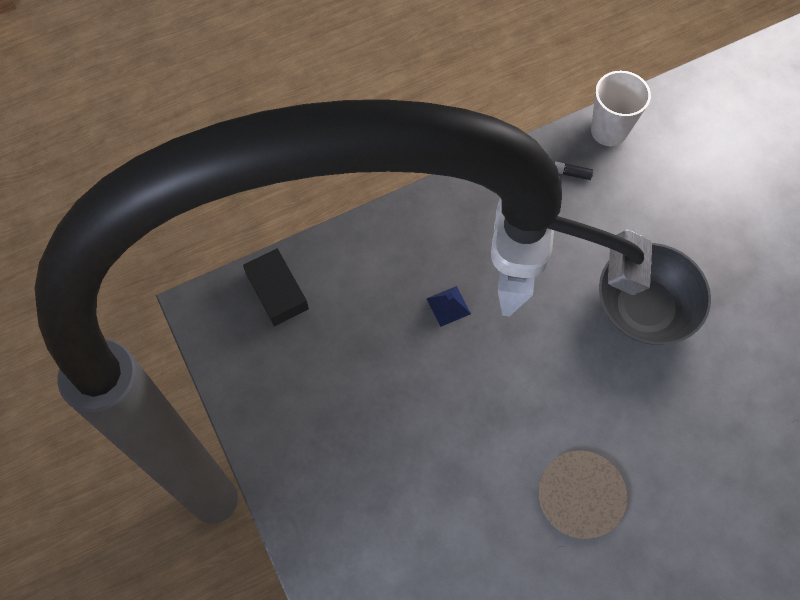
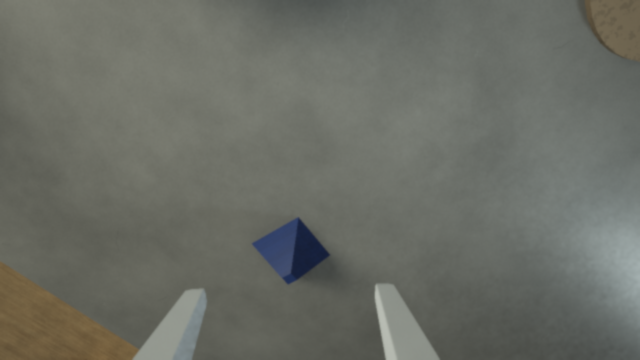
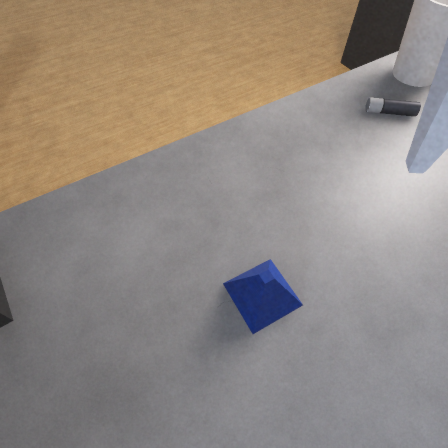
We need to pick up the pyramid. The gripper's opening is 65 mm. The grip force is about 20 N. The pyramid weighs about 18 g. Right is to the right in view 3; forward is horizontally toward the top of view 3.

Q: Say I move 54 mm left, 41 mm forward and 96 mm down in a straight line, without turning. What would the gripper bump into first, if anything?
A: The pyramid
